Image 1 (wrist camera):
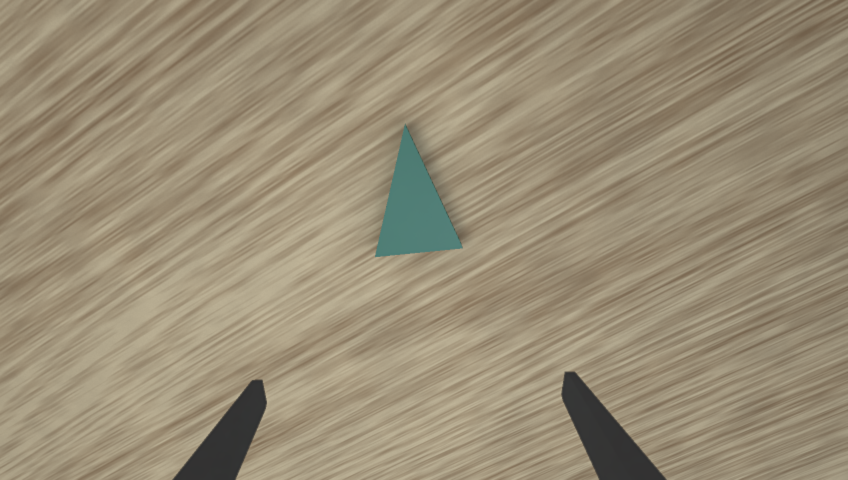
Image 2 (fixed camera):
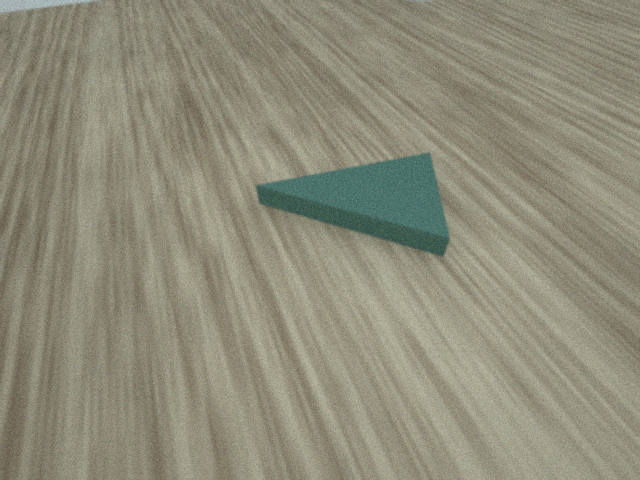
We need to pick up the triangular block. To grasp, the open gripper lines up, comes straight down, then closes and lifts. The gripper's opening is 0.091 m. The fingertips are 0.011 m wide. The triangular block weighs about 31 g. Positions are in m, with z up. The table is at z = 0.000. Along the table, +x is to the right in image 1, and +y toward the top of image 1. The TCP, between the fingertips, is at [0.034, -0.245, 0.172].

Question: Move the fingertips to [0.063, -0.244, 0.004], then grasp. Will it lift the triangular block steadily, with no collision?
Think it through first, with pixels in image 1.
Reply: Open fingertips: [388, 216] and [515, 214]
Their height above the table: 0.004 m
Way in: a finger hits the triangular block at [385, 226].
Answer: No.
